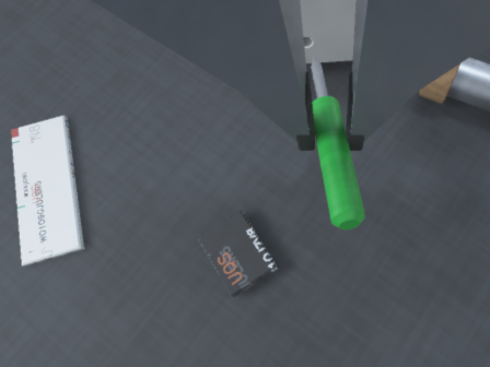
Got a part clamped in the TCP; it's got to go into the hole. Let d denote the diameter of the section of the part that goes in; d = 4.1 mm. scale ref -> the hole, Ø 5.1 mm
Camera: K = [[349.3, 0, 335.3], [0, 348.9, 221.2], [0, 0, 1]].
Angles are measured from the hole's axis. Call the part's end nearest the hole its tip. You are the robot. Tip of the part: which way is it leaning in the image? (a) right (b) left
b

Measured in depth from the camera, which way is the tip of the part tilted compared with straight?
Away from the camera

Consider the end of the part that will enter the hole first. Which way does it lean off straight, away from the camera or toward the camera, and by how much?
Away from the camera, 12°

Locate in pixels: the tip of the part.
[314, 56]

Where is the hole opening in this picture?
[306, 42]

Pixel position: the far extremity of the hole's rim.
[306, 47]

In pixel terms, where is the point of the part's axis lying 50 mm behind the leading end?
[334, 155]

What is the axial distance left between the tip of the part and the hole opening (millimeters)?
6.1 mm

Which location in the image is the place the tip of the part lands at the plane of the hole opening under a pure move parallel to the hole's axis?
[313, 44]
